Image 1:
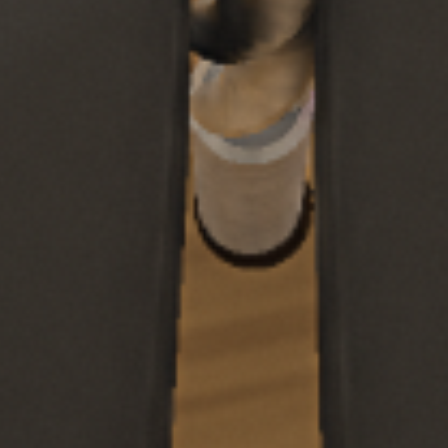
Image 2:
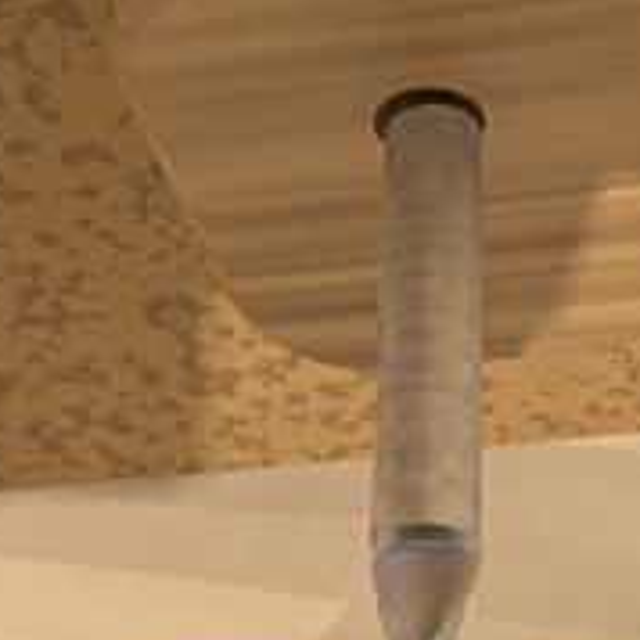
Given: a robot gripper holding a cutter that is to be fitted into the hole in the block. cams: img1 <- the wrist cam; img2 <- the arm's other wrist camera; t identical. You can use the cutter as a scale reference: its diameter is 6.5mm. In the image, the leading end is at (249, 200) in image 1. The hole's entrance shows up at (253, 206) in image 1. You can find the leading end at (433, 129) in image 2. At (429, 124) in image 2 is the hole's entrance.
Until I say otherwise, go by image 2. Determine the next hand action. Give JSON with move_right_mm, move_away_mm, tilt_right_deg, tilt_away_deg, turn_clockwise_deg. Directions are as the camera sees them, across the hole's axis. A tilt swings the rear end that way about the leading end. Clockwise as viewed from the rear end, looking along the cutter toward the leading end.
{"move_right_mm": -0.3, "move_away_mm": -0.3, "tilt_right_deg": 0, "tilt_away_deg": 0, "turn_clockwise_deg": 0}
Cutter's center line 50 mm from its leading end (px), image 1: (252, 12)
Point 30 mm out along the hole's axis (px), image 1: (256, 110)
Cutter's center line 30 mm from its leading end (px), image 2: (426, 528)
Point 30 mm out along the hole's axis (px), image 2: (422, 523)
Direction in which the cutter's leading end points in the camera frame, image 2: [0.02, -0.83, 0.56]
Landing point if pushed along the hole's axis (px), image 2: (433, 127)
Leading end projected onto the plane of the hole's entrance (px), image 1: (249, 200)
